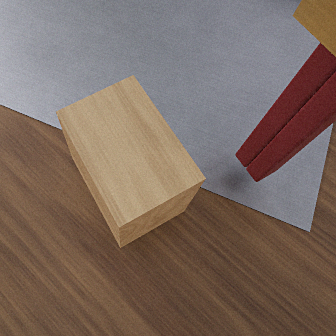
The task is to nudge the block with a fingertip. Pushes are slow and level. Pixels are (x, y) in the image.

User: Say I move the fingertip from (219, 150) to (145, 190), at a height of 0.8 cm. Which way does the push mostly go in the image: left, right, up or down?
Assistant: left

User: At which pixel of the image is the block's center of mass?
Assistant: (126, 166)

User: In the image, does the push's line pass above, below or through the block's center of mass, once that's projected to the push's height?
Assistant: Below it

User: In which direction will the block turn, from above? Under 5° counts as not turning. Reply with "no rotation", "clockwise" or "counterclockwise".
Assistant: clockwise
